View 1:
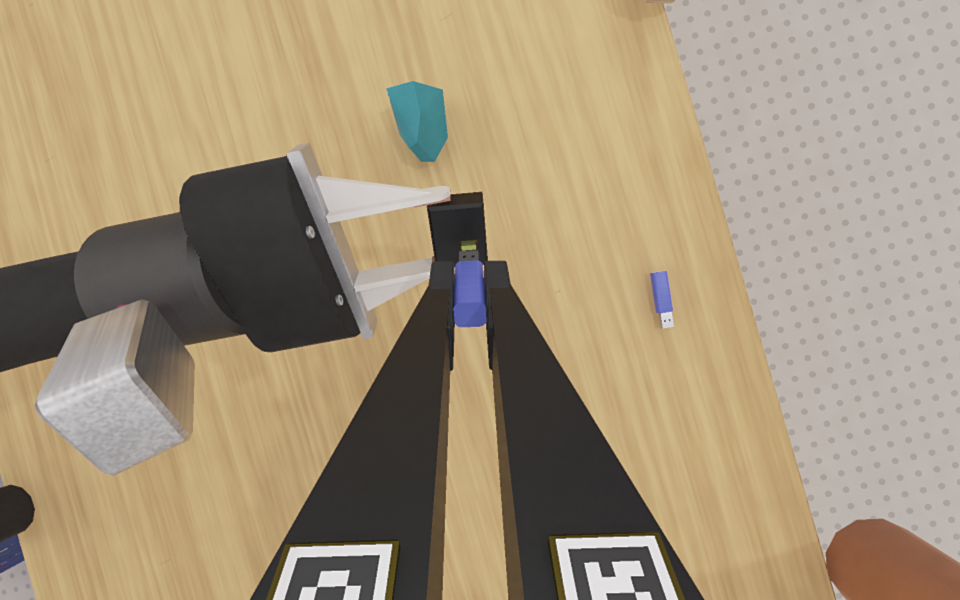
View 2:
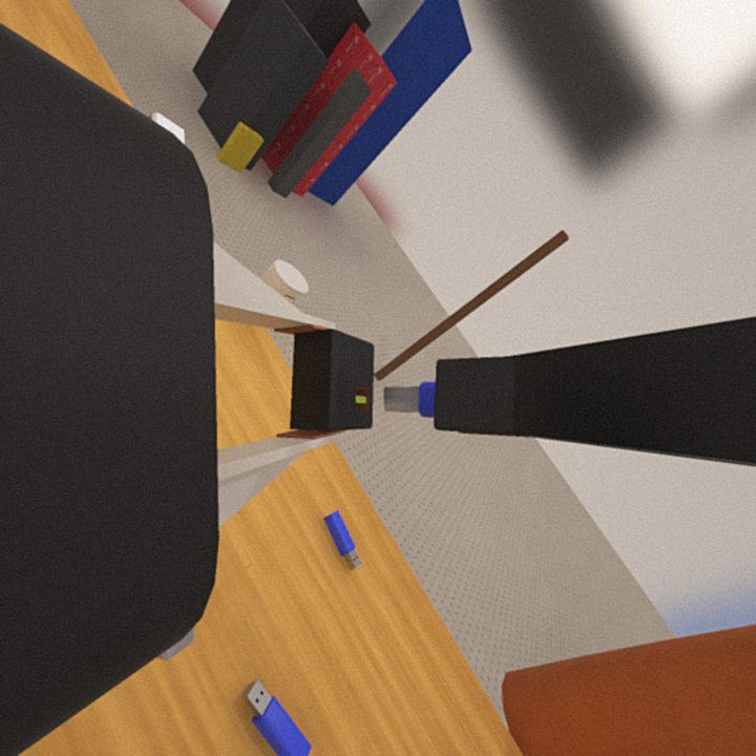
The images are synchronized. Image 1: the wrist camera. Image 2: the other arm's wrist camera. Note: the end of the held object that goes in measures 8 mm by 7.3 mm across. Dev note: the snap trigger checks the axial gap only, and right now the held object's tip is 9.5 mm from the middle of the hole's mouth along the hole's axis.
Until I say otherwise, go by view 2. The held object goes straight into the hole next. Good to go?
Yes. It's lined up and straight, so guide it straight in.
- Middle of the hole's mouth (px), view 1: (468, 248)
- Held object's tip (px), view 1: (469, 258)
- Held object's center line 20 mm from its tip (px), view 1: (469, 281)
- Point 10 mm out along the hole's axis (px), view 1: (468, 258)
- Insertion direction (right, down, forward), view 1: [-0.03, -0.53, 0.85]
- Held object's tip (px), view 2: (389, 400)
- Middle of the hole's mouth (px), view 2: (362, 399)
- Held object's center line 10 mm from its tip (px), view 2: (418, 400)
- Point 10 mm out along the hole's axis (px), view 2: (390, 399)
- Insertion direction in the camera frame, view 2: [-0.88, 0.03, 0.48]
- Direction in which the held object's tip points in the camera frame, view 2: [-0.88, 0.03, 0.48]
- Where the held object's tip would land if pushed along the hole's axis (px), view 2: (363, 399)
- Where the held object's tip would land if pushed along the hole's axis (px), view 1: (469, 248)
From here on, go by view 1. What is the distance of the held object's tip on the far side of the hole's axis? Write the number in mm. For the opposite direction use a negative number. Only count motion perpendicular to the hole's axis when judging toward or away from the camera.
0.1
